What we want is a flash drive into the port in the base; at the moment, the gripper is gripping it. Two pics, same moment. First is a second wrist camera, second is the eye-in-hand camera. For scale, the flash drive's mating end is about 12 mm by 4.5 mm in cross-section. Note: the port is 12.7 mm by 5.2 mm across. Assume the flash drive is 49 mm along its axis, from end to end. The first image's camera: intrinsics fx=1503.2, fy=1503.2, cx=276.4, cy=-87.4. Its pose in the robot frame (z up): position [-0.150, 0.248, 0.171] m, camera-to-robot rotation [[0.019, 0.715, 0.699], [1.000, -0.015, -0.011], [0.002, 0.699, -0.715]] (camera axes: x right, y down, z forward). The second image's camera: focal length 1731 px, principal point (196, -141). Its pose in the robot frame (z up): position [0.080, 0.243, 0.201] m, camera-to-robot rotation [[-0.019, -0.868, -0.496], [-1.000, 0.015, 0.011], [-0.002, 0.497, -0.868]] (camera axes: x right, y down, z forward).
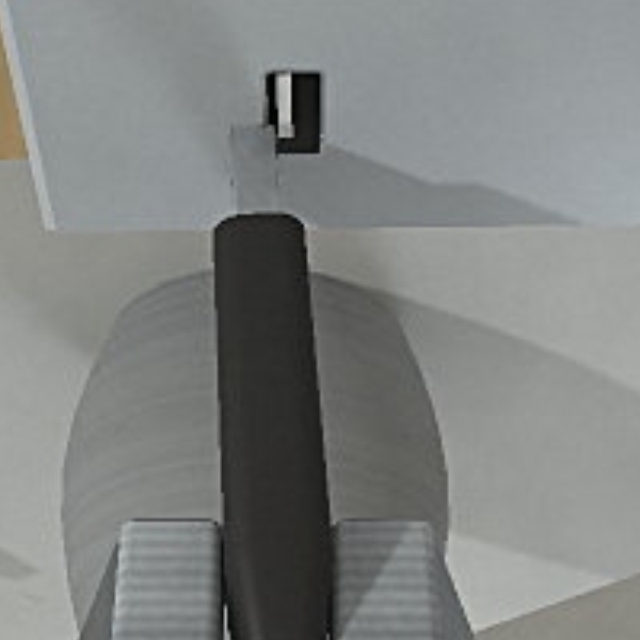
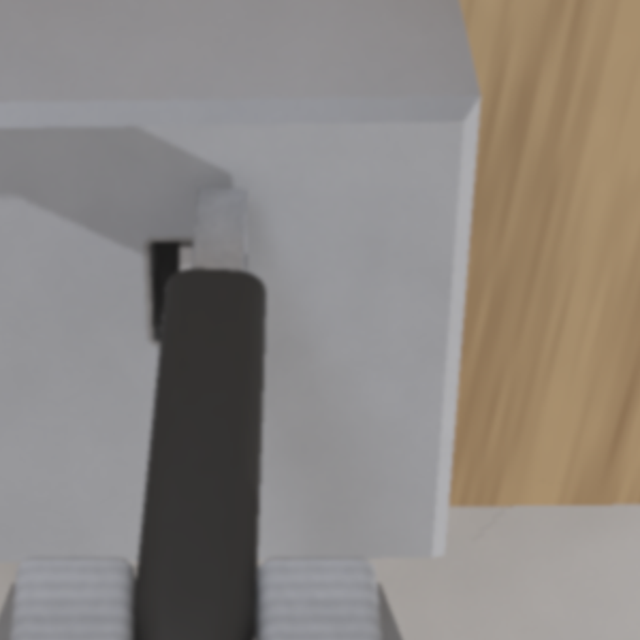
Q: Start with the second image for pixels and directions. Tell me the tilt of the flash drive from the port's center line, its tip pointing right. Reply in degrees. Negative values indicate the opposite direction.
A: 3
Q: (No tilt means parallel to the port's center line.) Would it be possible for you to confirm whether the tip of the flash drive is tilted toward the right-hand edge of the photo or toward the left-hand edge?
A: It is tilted toward the right-hand edge.
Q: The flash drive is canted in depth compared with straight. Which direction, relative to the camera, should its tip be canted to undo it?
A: Away from the camera
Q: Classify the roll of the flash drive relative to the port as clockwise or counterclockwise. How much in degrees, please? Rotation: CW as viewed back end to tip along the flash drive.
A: 1° clockwise
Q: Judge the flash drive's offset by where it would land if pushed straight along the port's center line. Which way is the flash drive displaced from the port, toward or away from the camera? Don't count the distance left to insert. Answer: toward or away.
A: toward
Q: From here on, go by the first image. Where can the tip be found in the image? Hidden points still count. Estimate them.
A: (252, 163)
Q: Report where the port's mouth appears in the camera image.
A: (293, 113)
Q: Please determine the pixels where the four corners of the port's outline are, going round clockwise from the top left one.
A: (265, 72), (321, 71), (320, 153), (268, 153)
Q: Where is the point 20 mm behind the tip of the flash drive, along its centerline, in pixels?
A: (263, 340)
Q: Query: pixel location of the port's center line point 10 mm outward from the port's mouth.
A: (295, 200)
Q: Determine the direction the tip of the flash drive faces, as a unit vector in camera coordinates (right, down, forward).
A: [-0.06, -0.67, 0.74]
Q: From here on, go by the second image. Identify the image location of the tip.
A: (222, 236)
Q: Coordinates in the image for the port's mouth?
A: (178, 292)
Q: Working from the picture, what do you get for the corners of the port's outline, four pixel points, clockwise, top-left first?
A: (148, 240), (205, 240), (207, 341), (152, 342)
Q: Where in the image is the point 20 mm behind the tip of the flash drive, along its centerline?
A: (210, 412)
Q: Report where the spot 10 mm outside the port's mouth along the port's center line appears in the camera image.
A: (177, 373)
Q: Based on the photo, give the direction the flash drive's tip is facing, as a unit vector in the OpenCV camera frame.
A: [0.06, -0.53, 0.85]
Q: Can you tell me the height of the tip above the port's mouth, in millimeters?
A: 0.5
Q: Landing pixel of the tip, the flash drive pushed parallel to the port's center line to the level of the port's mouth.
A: (222, 232)
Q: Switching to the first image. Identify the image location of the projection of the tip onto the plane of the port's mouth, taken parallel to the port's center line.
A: (252, 159)
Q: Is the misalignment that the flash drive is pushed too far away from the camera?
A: Yes
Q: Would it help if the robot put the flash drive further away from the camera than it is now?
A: No
